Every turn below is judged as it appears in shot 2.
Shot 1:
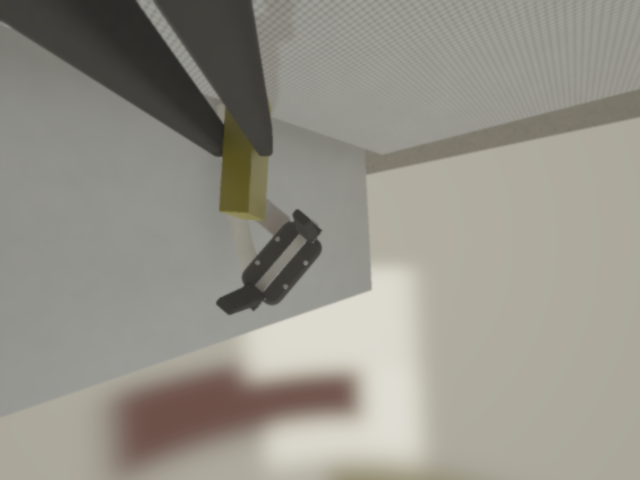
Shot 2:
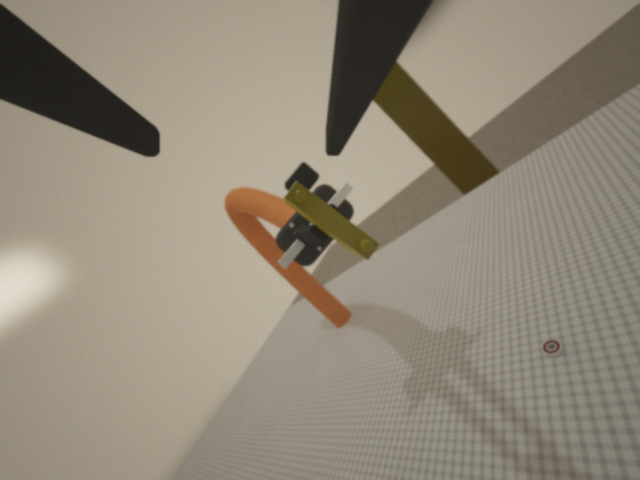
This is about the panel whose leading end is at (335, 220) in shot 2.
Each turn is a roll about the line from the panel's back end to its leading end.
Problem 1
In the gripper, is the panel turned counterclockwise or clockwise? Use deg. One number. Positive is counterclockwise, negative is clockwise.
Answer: 4
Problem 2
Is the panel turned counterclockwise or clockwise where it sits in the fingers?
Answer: counterclockwise
